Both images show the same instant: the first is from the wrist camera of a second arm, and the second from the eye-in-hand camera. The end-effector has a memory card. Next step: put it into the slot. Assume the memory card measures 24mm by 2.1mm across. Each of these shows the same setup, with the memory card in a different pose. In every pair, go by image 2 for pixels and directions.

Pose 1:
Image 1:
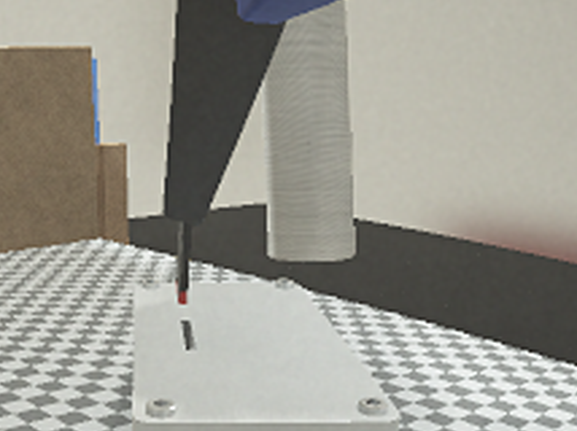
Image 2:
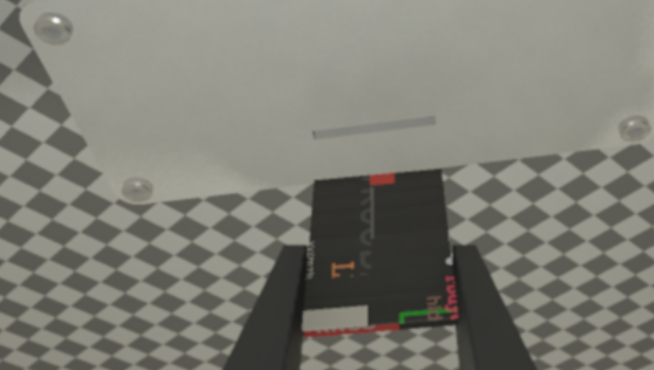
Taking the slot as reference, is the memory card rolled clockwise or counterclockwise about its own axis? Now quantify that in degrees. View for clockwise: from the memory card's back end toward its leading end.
clockwise, 1 deg
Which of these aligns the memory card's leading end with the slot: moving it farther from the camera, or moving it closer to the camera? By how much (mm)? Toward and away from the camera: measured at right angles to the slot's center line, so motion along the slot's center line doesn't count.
closer, 2.0 mm
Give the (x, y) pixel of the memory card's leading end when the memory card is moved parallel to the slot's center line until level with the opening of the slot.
(376, 134)
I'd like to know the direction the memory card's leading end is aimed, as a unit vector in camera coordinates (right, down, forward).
[-0.01, -0.58, 0.81]

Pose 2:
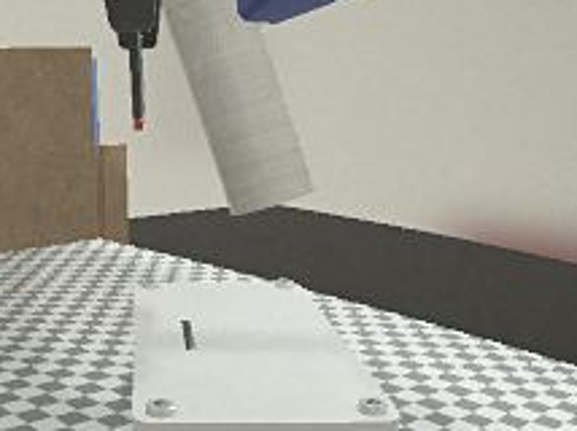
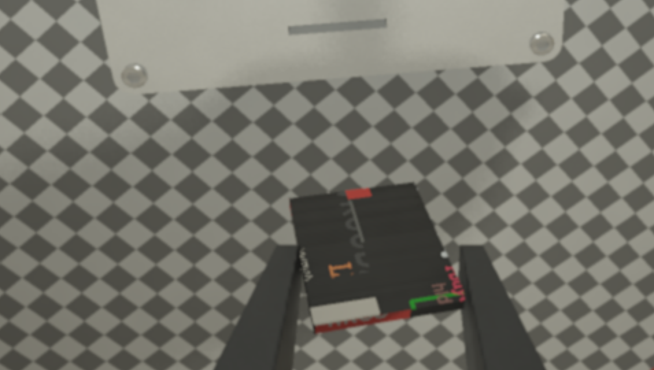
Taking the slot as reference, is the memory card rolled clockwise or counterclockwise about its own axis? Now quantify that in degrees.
clockwise, 3 deg
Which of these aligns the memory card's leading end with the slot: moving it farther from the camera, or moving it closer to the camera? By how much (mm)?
closer, 11.5 mm
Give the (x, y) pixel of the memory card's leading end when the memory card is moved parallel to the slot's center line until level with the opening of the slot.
(342, 68)
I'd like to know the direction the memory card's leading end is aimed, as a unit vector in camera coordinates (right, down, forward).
[-0.22, -0.41, 0.88]

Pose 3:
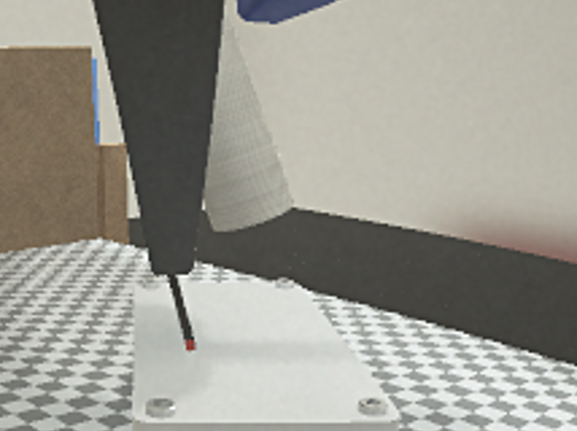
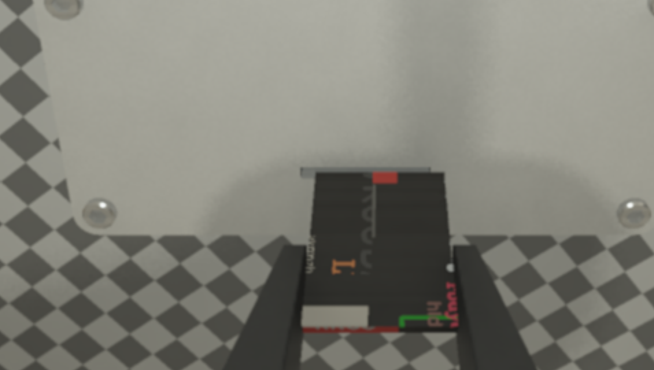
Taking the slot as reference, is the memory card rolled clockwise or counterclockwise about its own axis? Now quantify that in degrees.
0 deg
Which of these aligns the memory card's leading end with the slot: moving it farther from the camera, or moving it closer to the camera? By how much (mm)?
closer, 0.1 mm
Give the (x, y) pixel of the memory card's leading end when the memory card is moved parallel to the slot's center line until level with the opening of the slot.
(379, 173)
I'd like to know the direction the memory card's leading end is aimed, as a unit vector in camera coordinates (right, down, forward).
[0.00, -0.61, 0.79]

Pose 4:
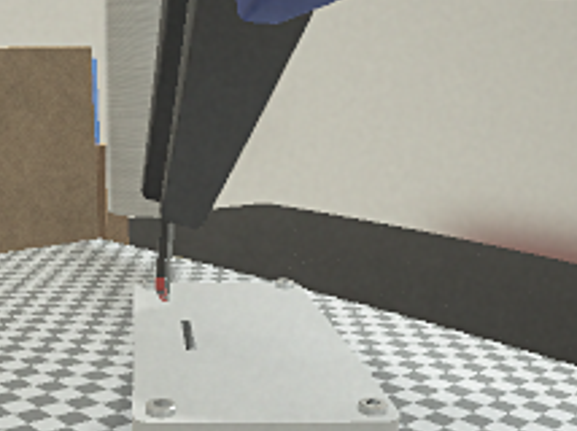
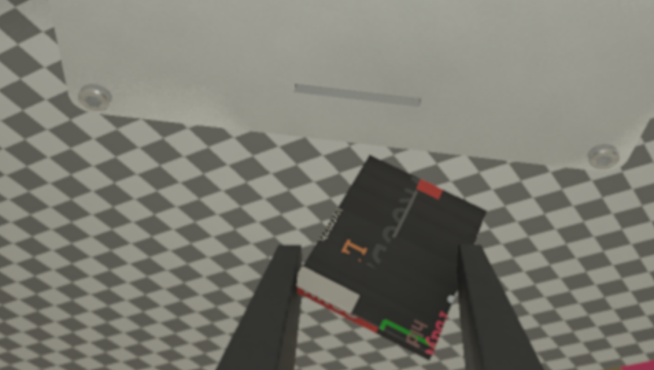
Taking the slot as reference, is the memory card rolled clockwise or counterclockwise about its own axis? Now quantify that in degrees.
clockwise, 6 deg
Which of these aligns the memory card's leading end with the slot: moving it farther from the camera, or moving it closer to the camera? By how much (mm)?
closer, 8.9 mm
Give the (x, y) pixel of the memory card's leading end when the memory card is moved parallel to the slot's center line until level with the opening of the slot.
(426, 128)
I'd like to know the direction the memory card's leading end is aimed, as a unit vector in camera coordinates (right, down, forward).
[0.37, -0.52, 0.77]

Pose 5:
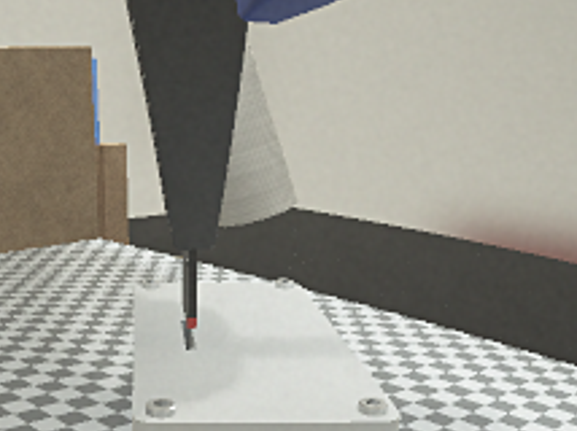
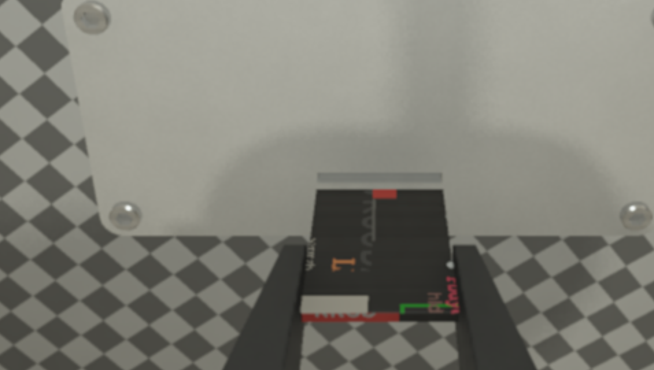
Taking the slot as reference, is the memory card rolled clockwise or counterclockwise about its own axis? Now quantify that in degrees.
0 deg
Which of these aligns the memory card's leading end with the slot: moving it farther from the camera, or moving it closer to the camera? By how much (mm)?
0.0 mm
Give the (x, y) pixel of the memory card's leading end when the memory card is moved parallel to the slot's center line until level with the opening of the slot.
(379, 177)
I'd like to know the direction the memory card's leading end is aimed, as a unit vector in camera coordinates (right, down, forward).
[0.00, -0.41, 0.91]

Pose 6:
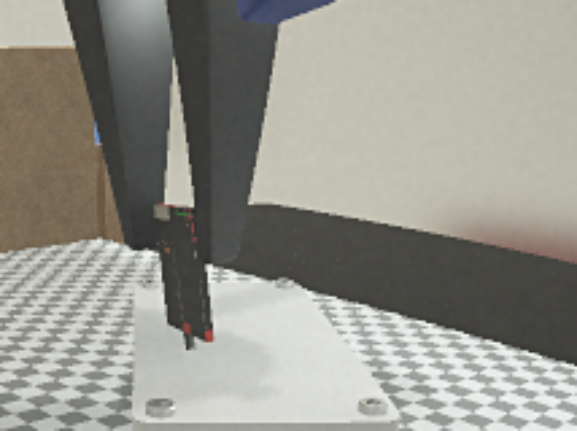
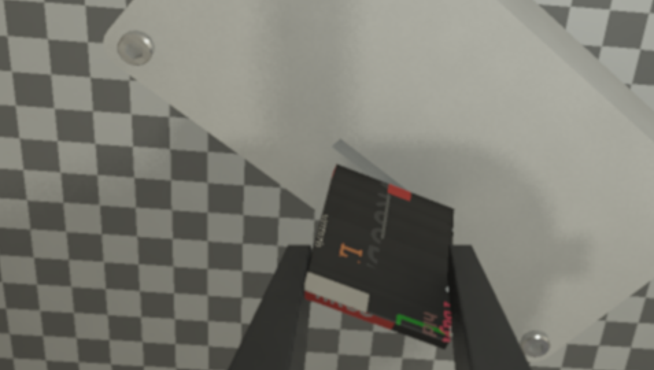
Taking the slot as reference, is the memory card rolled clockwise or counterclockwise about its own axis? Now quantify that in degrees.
counterclockwise, 21 deg
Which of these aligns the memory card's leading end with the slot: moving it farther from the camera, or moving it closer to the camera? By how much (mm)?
closer, 1.5 mm
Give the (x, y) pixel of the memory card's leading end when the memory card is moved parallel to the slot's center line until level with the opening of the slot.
(393, 185)
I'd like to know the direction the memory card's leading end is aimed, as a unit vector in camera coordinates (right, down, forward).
[0.11, -0.46, 0.88]
